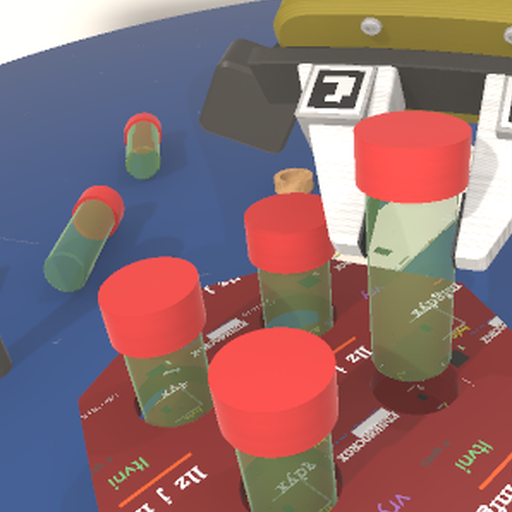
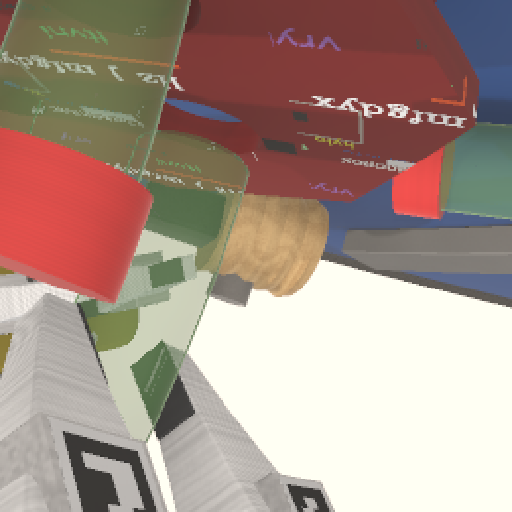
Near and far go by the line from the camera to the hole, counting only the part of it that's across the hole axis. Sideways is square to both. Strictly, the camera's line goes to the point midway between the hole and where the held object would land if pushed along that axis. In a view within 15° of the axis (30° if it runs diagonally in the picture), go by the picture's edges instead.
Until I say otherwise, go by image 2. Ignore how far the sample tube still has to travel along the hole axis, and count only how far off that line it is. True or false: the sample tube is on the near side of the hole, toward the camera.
True

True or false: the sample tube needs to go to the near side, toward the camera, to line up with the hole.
False

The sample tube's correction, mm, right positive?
-1 mm

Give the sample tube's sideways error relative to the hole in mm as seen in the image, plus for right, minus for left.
+1 mm
